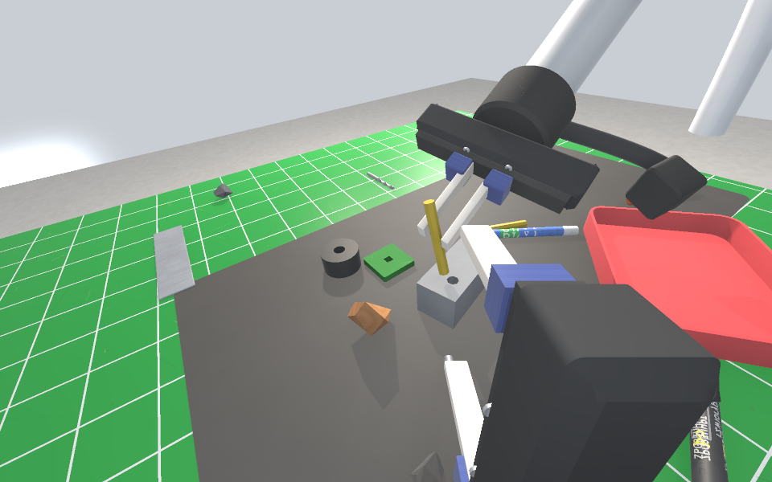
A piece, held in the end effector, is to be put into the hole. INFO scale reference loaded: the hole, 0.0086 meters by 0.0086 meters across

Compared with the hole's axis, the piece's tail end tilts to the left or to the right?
Left

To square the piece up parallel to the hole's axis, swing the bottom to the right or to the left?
Left

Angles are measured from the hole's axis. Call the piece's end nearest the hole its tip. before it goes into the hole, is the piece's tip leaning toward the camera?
yes

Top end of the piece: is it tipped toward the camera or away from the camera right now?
away

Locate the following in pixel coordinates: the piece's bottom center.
(444, 272)

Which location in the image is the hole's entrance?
(452, 280)

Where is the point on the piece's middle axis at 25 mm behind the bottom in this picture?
(437, 243)

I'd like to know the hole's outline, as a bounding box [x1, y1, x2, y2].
[446, 276, 458, 284]

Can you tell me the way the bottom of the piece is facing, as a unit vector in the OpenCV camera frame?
[0.26, 0.87, 0.42]

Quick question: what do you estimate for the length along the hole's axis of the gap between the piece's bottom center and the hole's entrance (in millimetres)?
7.6 mm

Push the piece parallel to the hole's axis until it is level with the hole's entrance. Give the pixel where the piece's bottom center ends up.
(443, 279)

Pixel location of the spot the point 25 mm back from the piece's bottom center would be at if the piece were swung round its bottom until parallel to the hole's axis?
(445, 246)
